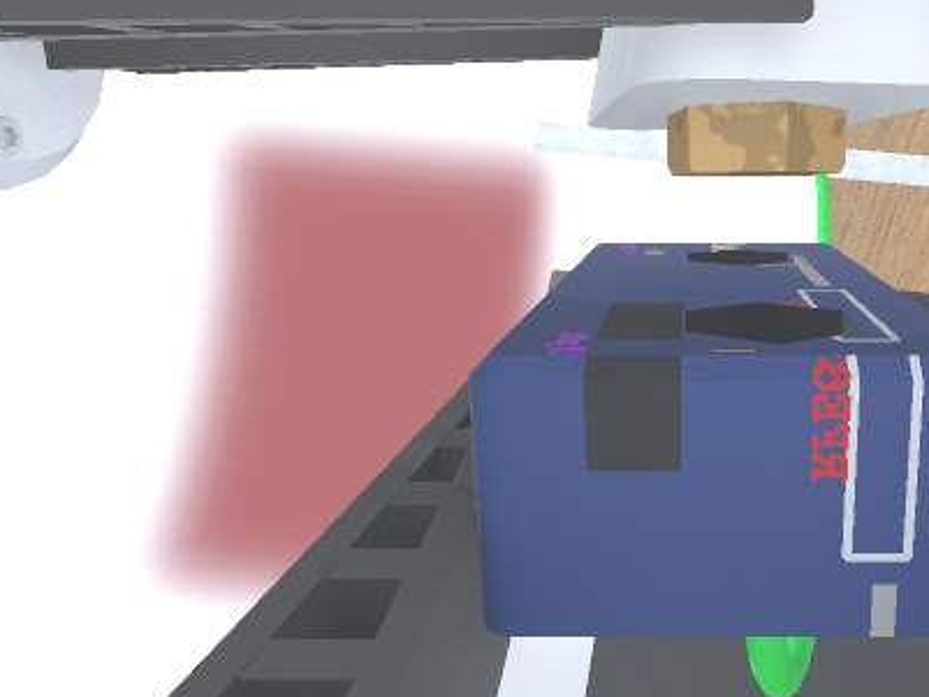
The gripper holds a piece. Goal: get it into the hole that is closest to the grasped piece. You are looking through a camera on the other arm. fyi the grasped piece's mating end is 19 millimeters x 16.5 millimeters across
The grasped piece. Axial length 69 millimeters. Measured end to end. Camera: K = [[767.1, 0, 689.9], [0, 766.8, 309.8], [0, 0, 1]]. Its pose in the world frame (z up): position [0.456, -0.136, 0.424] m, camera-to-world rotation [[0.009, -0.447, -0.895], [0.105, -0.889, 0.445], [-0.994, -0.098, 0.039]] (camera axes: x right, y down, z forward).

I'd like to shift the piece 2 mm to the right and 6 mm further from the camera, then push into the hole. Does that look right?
No. That move goes the wrong way. Swing the piece's back end 4 degrees nearer to the camera, pivoting on its leading end. Turn it 14 degrees clockwise, as seen from its back end. Shift the piece 2 mm to the right and 6 mm nearer to the camera. Then slide it straight in.

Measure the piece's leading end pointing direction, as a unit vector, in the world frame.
[-0.57, -0.82, -0.10]
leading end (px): [753, 174]
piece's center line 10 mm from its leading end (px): [753, 76]
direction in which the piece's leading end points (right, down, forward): [0.01, 0.99, 0.14]
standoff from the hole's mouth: 14 mm
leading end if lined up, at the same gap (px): [772, 176]
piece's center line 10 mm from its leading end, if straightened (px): [755, 75]
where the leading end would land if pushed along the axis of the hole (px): [751, 307]
